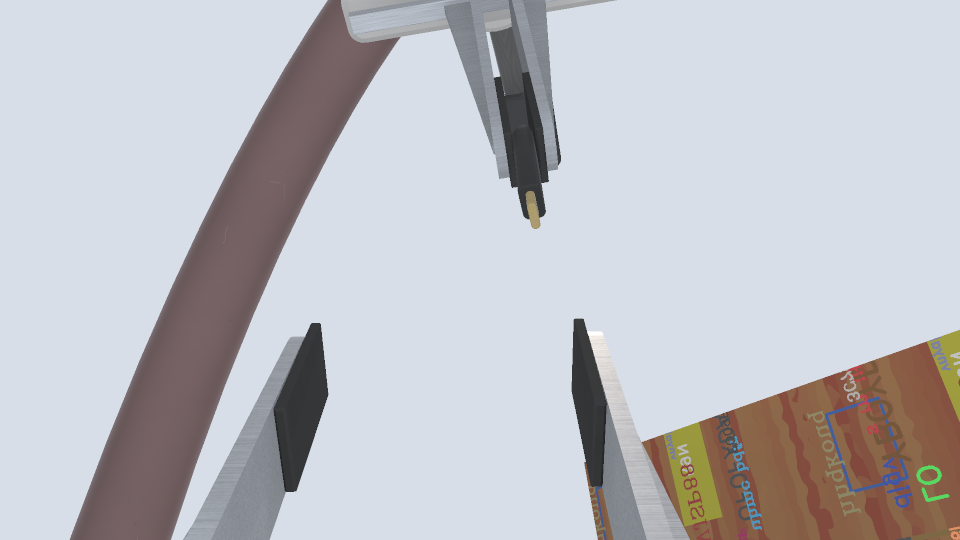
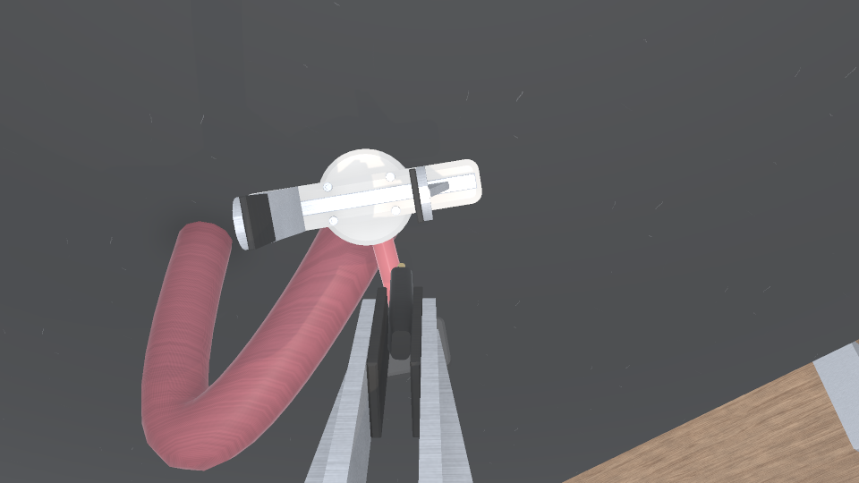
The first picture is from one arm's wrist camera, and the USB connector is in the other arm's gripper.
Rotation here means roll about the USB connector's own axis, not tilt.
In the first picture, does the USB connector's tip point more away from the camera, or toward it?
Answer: toward
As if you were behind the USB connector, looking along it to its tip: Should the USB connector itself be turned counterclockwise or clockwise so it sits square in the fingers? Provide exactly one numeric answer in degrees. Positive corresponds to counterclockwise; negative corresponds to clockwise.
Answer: 4
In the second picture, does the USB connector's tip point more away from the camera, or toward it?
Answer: away
